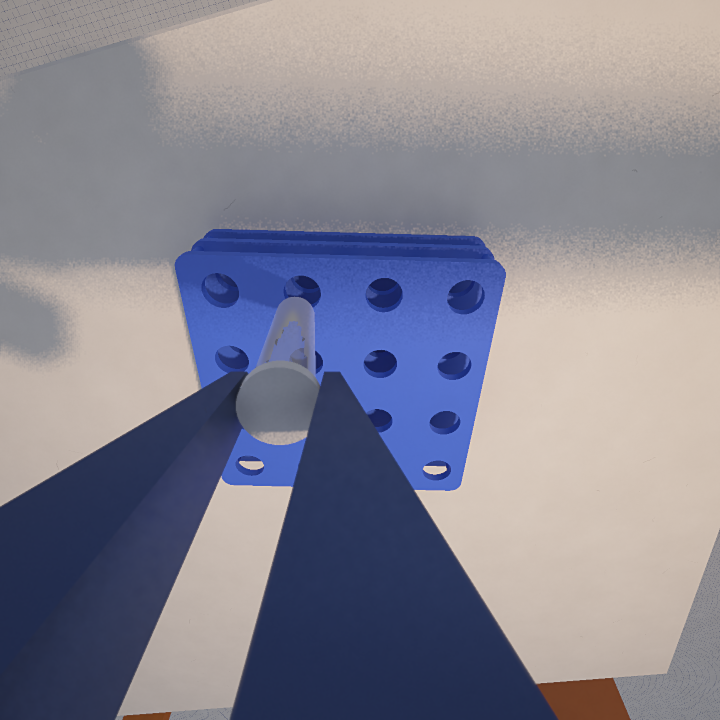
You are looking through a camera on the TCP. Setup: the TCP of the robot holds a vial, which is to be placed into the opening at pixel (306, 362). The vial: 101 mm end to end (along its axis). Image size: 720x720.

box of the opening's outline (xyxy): [289, 347, 322, 376]
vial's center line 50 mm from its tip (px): (290, 346)
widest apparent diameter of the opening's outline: 34 px
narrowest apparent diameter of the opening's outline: 28 px
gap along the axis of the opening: 34.6 mm
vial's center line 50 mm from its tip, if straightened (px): (275, 373)
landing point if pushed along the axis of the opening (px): (304, 287)
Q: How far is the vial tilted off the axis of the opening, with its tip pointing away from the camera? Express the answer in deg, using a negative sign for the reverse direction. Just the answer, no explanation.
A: 14
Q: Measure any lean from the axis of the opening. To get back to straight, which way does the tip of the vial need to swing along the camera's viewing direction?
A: Toward the camera
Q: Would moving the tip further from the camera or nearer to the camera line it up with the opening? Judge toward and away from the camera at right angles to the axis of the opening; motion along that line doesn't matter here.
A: further
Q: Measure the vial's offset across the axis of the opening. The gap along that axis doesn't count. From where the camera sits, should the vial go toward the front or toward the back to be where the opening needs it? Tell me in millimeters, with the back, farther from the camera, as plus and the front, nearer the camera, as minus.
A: +47.5 mm
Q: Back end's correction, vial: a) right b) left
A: b
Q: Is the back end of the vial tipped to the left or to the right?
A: right
